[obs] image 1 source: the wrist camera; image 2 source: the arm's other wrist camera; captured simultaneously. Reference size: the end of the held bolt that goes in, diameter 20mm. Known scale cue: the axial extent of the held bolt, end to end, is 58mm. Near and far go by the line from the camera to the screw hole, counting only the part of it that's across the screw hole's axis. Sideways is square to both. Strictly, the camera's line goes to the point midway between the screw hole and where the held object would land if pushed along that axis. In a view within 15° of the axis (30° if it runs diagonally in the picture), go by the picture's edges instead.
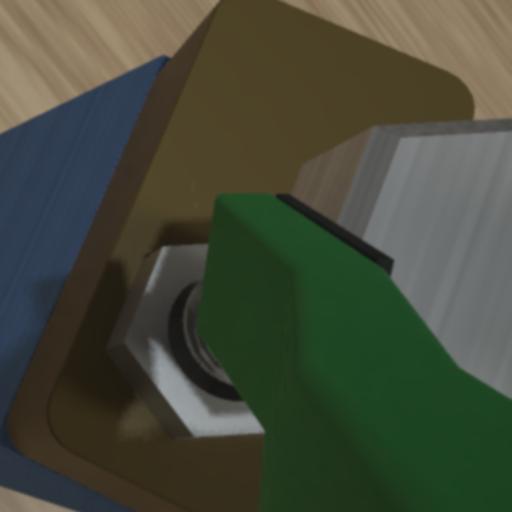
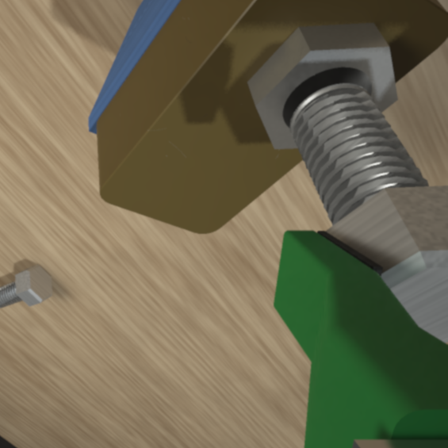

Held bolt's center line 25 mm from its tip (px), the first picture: [325, 307]
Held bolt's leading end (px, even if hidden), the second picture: [329, 115]
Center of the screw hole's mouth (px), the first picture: [232, 335]
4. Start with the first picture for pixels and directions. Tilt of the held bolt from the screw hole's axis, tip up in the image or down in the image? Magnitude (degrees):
Up, 2.8°
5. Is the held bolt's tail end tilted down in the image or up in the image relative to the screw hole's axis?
Down
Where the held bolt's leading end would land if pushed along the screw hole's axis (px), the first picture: [231, 330]
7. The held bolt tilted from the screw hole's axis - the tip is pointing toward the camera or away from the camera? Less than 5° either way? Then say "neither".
neither
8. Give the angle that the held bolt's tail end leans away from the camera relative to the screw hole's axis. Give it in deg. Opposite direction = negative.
-1.0
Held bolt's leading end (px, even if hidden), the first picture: [241, 327]
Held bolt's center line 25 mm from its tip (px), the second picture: [366, 183]
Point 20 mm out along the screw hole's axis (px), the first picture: [293, 315]
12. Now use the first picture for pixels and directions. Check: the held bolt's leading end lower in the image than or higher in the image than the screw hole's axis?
Higher
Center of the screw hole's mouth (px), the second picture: [326, 103]
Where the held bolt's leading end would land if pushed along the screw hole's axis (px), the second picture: [325, 105]
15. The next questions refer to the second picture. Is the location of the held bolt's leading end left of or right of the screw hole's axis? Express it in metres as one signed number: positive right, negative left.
-0.001
